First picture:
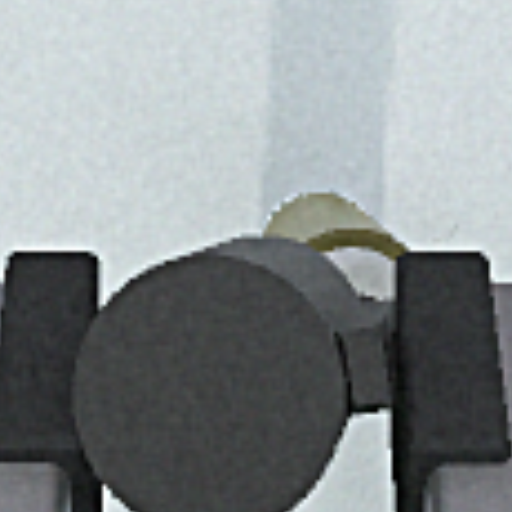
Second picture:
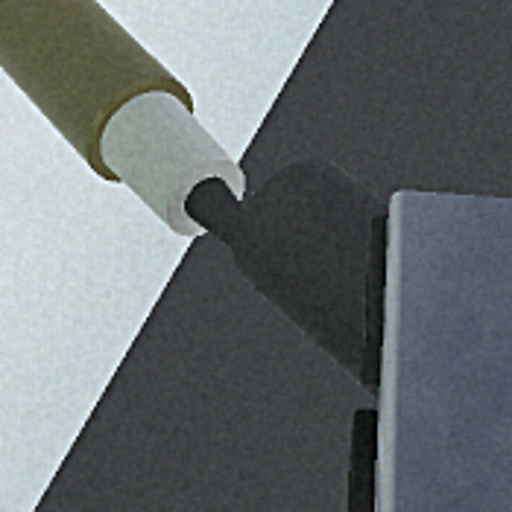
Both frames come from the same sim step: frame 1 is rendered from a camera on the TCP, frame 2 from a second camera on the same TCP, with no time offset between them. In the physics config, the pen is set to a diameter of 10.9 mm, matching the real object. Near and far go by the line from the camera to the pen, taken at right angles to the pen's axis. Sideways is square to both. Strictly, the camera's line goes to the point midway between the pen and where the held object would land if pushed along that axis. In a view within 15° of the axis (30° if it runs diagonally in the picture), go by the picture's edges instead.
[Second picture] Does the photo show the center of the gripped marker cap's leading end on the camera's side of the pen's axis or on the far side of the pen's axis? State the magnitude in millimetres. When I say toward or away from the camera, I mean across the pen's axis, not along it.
5.8 mm to the camera's side

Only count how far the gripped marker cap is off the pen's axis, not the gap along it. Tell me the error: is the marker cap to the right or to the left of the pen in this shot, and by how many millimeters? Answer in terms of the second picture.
To the right, 4.6 millimeters

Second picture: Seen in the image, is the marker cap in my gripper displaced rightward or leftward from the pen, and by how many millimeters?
Rightward, 4.6 mm

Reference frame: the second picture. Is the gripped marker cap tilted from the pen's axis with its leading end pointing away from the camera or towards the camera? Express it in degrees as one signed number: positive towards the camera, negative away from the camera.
-3.1

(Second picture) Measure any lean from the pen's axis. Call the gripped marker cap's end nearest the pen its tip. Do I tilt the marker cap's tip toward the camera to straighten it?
Yes.
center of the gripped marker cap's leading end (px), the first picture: (262, 344)
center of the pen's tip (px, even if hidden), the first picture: (366, 343)
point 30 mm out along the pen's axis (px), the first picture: (388, 385)
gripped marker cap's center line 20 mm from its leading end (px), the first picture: (239, 366)
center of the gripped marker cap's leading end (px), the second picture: (292, 223)
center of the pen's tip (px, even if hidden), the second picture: (251, 245)
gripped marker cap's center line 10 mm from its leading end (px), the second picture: (351, 272)
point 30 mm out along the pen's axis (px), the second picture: (422, 423)
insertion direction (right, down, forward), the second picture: [-0.59, -0.43, 0.69]
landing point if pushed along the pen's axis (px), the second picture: (257, 188)
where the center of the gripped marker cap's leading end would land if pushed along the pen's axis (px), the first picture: (262, 336)
